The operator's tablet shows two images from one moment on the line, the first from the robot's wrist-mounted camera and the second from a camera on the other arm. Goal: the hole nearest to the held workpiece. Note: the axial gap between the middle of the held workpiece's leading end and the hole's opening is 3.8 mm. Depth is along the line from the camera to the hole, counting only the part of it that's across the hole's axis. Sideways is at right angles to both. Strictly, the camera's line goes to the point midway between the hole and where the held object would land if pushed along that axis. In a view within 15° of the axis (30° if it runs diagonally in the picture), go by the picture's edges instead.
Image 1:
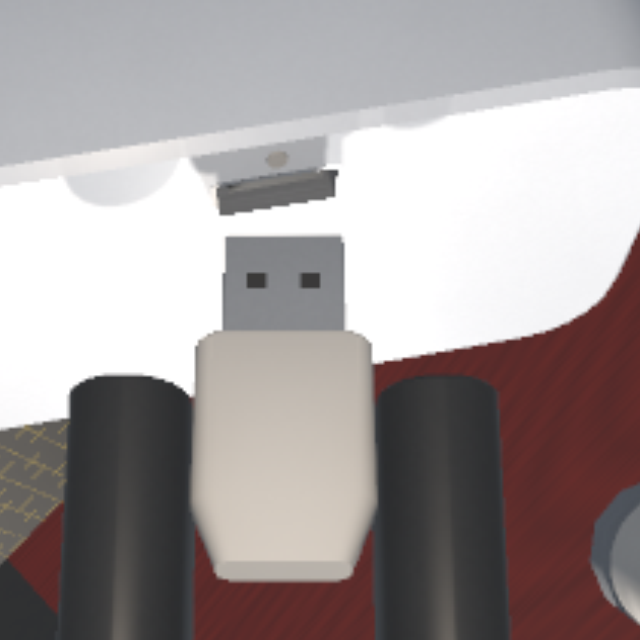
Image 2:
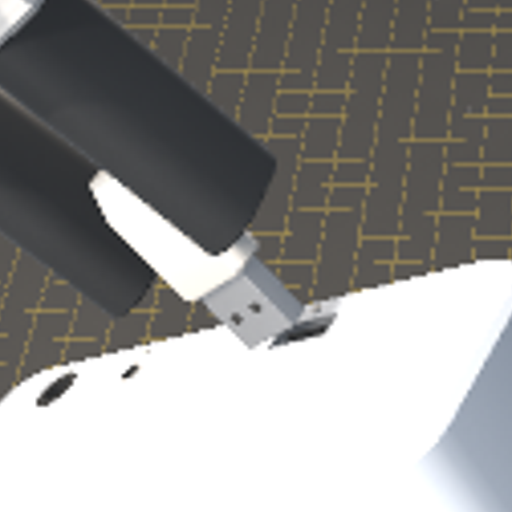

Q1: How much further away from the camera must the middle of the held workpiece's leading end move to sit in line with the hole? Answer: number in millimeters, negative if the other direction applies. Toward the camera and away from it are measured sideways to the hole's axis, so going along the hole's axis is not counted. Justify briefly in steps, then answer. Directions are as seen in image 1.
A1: Image 1: tip at x=283, y=247, hole at x=277, y=192
Image 2: tip at x=277, y=330, hole at x=302, y=331
Let g be the gap along the axis, d the offset away from image 1's camera, and s the offset to the right in image 1
s ≈ -0.7 mm
In image 1 it looks 5.4 mm out along the axis: 0.79 g + 0.61 d = 5.4
In image 2 it looks 2.5 mm out along the axis: 0.92 g - 0.3 d - 0.25 s = 2.5
Solving: g = 3.8 mm, d = 3.9 mm
Final answer: -3.9
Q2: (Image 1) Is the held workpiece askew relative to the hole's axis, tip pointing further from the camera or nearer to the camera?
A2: Further
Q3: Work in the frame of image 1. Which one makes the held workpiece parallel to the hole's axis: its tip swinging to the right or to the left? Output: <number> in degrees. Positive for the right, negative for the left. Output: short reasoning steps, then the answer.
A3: Tip at x=283, y=247
30 mm back along its center line: x=283, y=516
If it were straight, that would be at x=348, y=511
The difference has a component of 64.0 px to the left
At about 10.9 px/mm, that's 64.0 / 10.9 = 5.9 mm
Its rear end leans asin(5.9 / 30) = 11° that way, so its tip points to the right
Final answer: -11
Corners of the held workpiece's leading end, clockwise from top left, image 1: x=224, y=233, x=343, y=233, x=341, y=260, x=226, y=260
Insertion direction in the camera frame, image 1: [-0.20, -0.90, 0.39]
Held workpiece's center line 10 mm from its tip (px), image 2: x=233, y=284
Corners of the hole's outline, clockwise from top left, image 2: x=282, y=327, x=336, y=314, x=324, y=334, x=269, y=347
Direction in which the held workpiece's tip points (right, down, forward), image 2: [0.66, 0.64, 0.40]
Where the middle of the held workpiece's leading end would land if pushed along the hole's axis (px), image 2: x=291, y=348
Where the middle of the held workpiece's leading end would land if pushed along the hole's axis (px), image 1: x=276, y=217
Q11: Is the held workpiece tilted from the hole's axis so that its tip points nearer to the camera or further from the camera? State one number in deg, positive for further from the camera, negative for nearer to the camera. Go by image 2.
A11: -9
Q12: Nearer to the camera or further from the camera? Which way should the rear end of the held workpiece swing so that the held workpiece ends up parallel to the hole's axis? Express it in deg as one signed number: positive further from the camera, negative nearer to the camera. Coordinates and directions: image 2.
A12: -9
